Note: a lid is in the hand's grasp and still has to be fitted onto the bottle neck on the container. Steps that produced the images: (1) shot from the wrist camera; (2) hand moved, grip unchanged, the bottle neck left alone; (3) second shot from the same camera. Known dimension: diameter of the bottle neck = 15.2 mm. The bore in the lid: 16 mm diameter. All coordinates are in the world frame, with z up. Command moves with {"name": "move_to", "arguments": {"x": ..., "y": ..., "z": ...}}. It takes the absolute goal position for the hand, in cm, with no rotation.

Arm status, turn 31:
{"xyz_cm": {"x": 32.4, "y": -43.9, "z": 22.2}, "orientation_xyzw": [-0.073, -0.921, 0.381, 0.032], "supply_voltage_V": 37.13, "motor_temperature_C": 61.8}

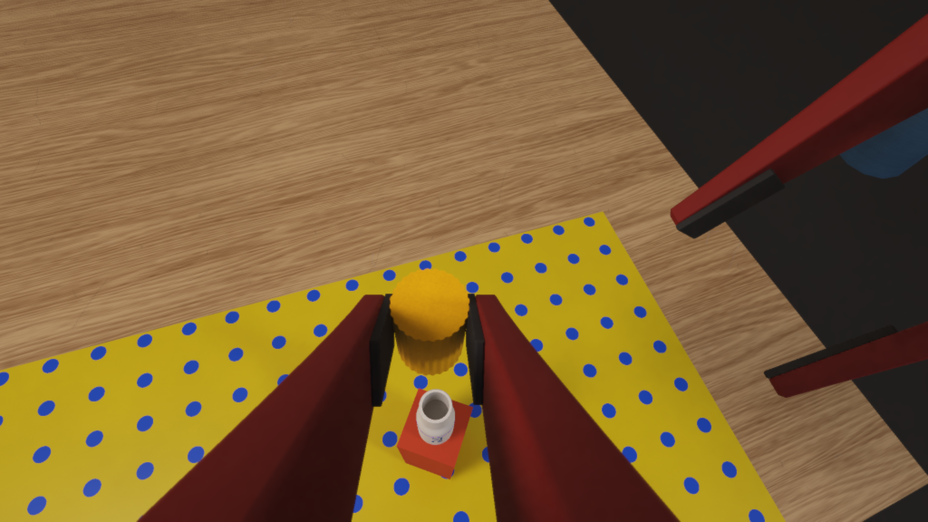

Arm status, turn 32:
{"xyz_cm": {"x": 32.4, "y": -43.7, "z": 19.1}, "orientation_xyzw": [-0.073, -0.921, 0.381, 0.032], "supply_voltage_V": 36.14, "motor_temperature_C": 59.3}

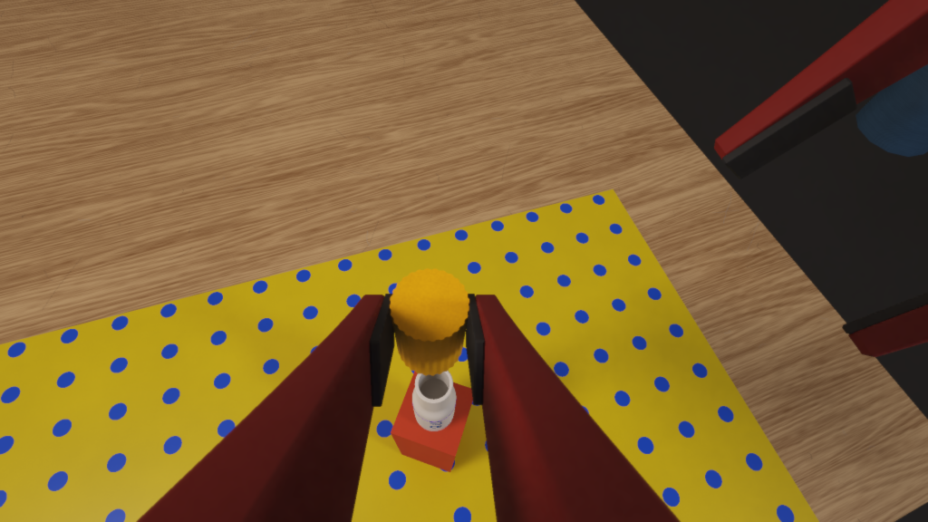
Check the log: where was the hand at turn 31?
{"x": 32.4, "y": -43.9, "z": 22.2}
